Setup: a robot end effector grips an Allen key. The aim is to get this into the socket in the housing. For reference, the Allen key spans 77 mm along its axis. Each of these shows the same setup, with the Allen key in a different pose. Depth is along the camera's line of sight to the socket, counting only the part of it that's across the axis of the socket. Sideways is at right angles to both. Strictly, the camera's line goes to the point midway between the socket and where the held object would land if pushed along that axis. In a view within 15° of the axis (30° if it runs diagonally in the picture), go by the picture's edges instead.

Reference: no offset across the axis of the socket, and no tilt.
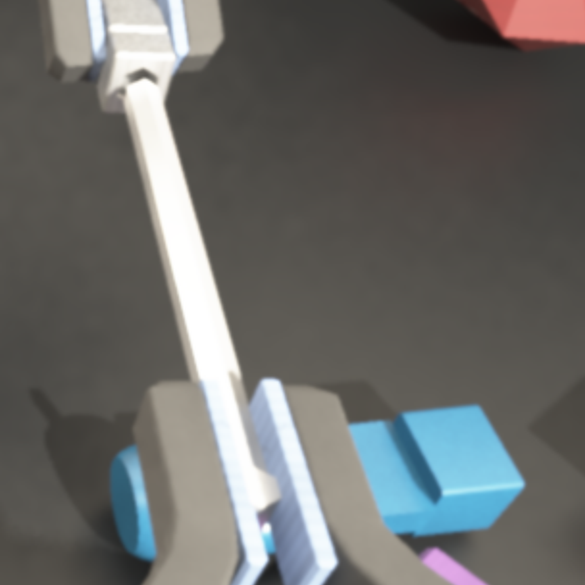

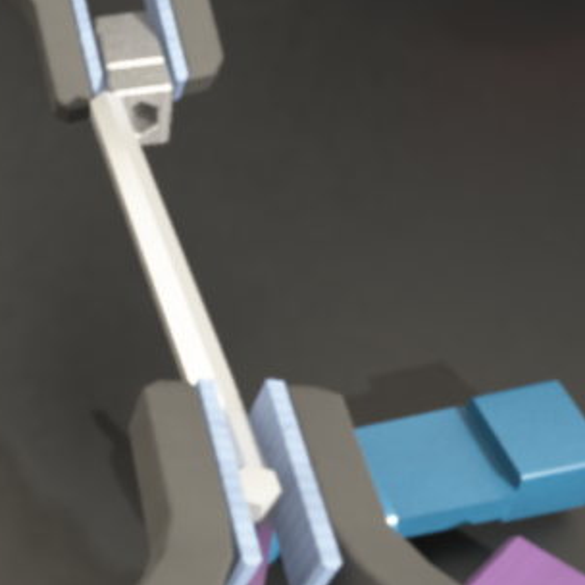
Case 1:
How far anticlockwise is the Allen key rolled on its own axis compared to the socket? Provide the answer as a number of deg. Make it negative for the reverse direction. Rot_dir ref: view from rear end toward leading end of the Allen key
2.3
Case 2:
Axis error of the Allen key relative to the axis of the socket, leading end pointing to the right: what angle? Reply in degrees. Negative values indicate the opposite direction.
-4.3
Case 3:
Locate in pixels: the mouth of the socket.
(140, 119)

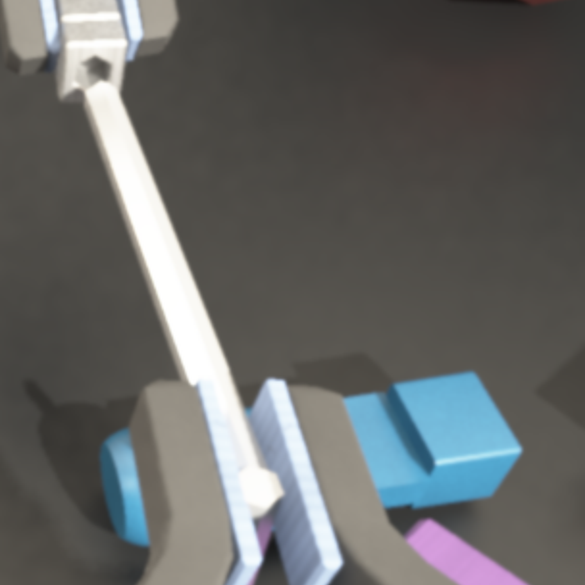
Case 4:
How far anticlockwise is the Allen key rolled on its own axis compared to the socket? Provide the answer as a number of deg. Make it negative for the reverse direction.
3.7
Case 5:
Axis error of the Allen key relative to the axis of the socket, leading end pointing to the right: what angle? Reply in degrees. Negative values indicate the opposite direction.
-4.7
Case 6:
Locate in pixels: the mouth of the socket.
(92, 74)

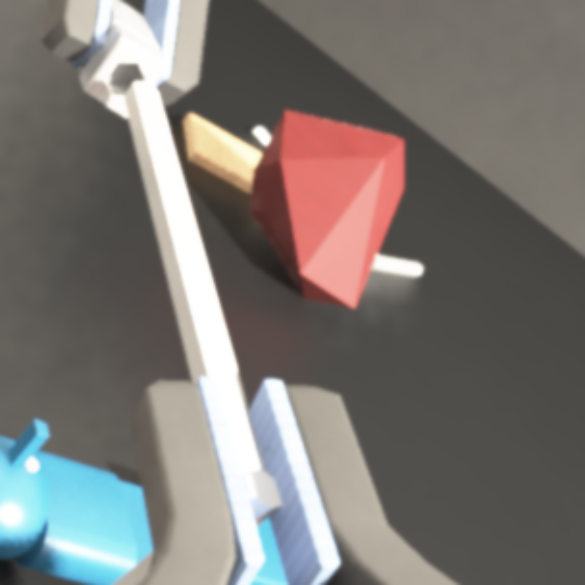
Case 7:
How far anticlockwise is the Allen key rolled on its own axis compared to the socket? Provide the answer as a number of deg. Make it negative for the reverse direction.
5.6
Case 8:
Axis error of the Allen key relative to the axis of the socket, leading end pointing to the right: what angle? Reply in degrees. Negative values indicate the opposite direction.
3.5
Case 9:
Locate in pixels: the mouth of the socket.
(125, 80)

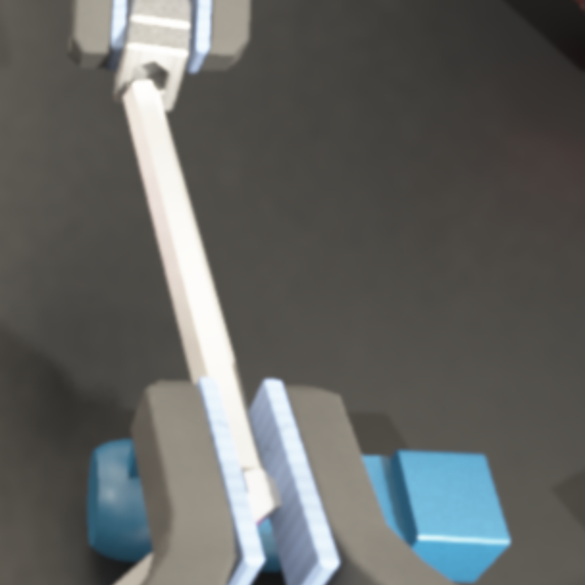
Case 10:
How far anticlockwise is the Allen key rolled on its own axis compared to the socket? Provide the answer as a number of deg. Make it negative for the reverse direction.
-20.6
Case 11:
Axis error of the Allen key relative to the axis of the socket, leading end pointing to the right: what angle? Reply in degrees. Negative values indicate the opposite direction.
-11.6
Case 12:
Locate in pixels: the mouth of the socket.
(149, 79)

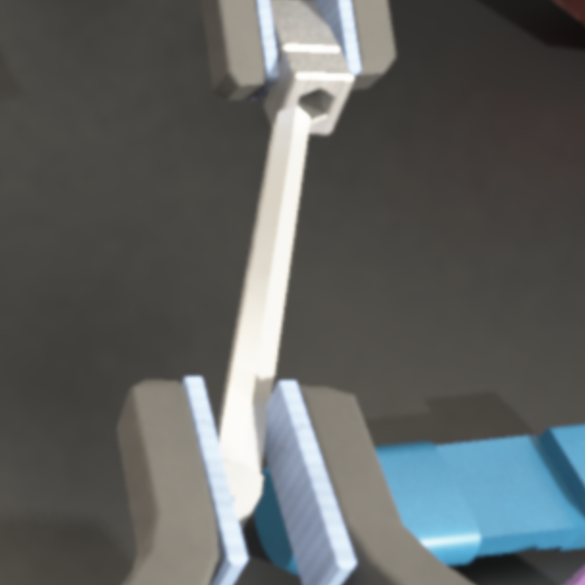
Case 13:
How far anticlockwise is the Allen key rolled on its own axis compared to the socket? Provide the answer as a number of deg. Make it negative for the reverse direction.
0.0
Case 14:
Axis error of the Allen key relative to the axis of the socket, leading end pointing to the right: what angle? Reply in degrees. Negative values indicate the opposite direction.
13.3
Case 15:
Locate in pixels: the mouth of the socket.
(313, 106)

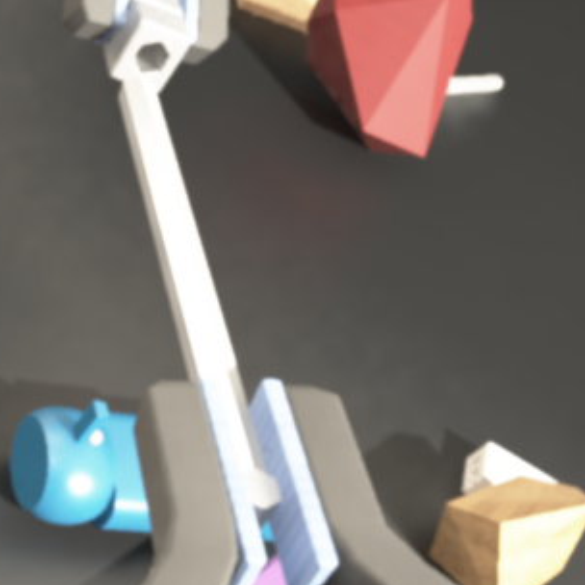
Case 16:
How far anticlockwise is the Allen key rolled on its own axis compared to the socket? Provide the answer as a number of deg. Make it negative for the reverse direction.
14.5
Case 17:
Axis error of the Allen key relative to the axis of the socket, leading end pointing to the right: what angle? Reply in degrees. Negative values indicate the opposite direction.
0.0
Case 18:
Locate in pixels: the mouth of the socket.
(150, 59)

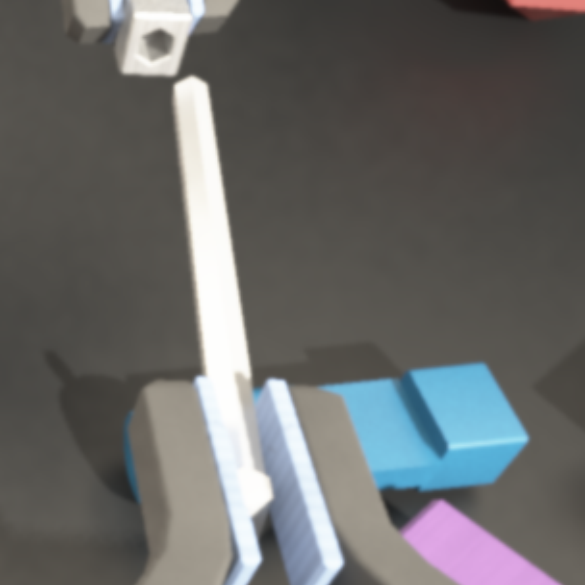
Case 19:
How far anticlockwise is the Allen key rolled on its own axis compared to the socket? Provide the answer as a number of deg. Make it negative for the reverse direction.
8.2
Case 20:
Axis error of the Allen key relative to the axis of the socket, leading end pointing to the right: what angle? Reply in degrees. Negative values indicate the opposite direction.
4.9
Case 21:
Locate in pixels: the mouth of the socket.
(155, 46)
